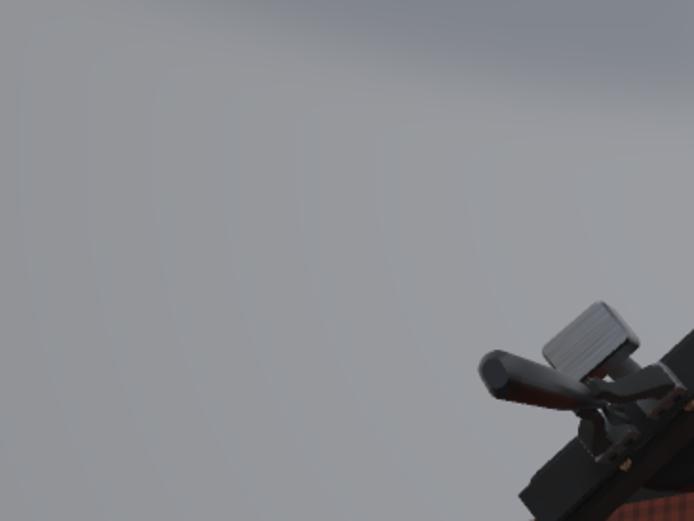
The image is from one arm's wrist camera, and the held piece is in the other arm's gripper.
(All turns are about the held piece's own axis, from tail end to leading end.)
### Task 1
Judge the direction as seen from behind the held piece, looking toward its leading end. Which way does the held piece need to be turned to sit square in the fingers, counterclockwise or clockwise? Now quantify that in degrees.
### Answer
8 degrees clockwise
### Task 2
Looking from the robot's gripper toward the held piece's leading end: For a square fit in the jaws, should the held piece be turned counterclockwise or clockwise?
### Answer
Clockwise
